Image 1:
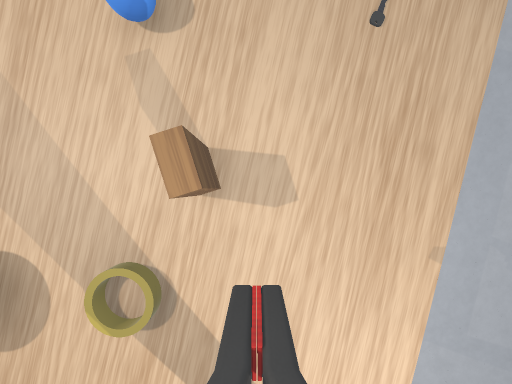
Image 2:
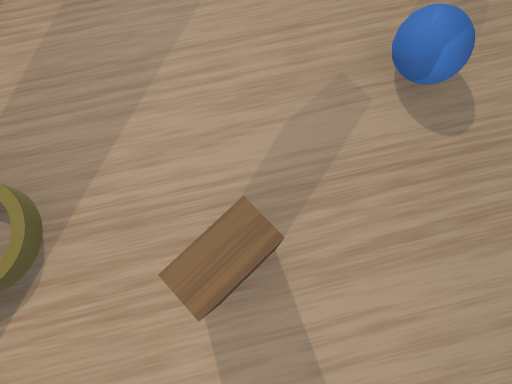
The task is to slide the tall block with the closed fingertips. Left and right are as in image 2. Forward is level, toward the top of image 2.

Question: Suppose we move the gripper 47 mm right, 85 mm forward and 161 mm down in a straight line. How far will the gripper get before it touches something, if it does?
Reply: About 148 mm
